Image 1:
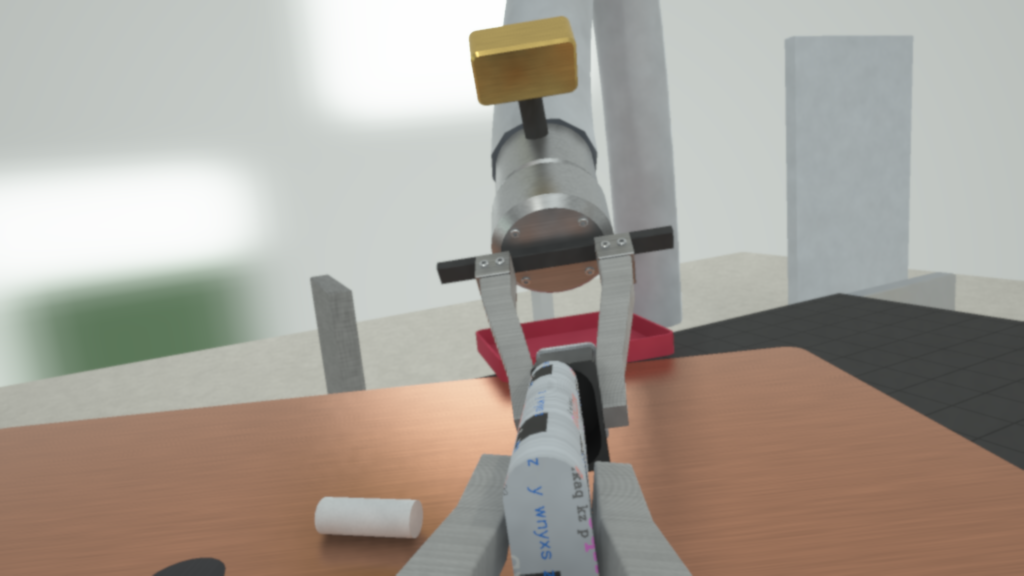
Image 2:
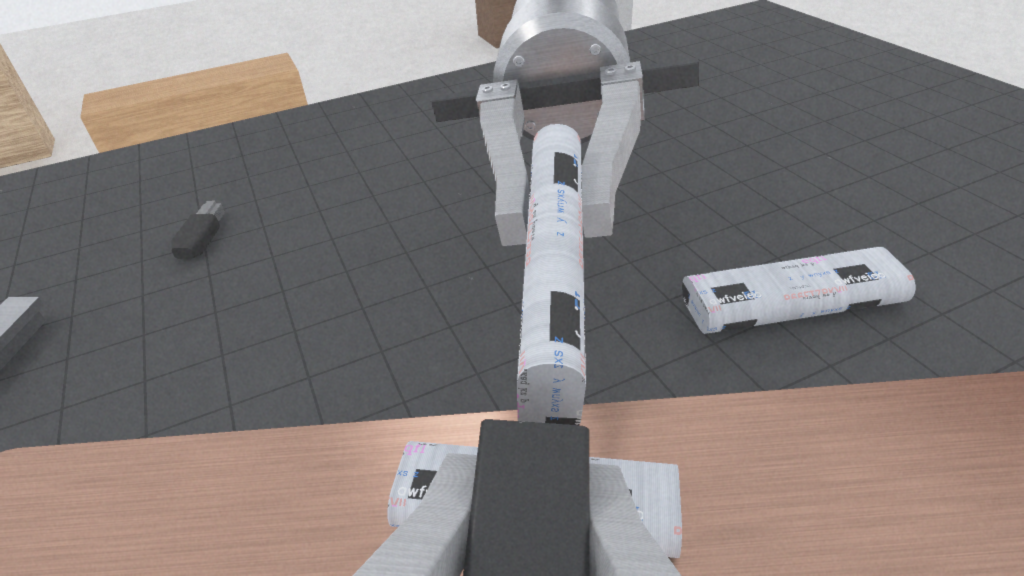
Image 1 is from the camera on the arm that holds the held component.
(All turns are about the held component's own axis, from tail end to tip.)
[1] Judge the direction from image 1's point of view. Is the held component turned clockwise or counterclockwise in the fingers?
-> counterclockwise

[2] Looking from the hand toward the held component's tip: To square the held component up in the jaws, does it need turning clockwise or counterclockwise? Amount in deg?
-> 10.6 deg clockwise

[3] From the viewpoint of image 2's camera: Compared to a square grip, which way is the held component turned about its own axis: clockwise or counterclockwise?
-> clockwise
